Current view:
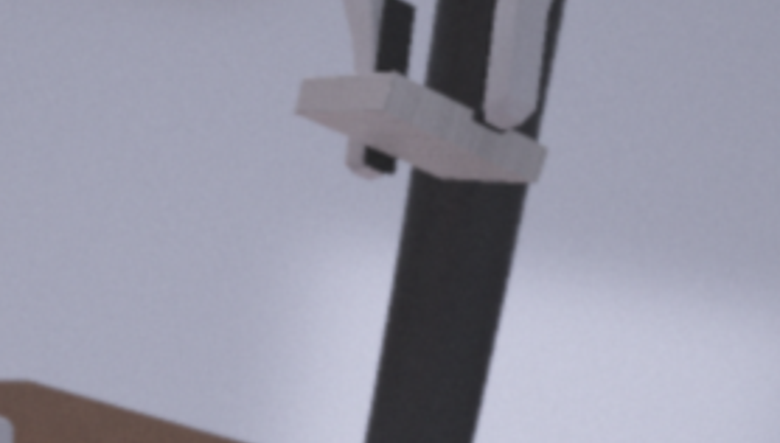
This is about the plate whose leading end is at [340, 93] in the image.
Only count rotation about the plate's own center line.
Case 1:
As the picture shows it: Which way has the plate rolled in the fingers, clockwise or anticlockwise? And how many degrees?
16 degrees clockwise
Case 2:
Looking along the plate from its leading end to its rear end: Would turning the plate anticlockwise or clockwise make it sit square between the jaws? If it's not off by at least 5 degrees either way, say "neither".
anticlockwise
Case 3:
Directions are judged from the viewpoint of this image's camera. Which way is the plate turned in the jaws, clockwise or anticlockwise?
clockwise
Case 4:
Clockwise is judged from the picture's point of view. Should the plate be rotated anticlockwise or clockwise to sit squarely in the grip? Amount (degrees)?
16 degrees anticlockwise
